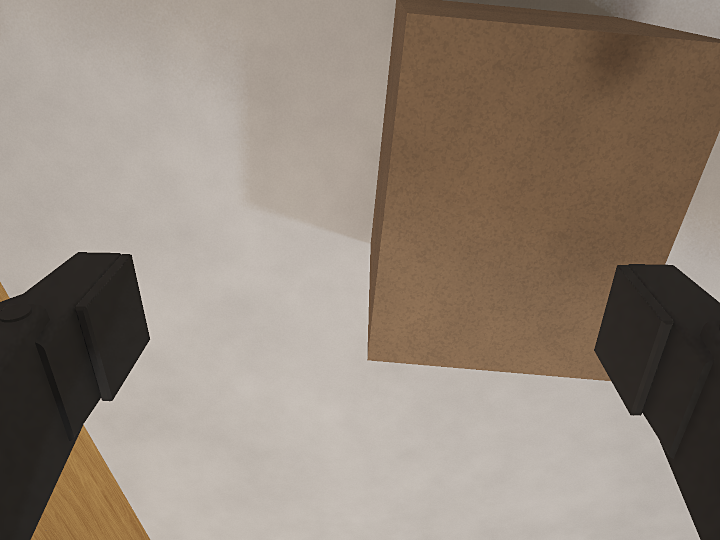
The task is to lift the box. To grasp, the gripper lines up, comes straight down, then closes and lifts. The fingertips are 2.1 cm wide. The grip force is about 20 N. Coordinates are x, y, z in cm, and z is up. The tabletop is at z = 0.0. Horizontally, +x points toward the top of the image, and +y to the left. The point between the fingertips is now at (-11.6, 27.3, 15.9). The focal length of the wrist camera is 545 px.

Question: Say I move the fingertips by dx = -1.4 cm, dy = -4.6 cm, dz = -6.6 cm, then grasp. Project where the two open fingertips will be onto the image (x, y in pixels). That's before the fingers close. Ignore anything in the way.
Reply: (364, 228) and (664, 234)

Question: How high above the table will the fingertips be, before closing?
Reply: 9.3 cm

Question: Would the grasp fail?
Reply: Yes.
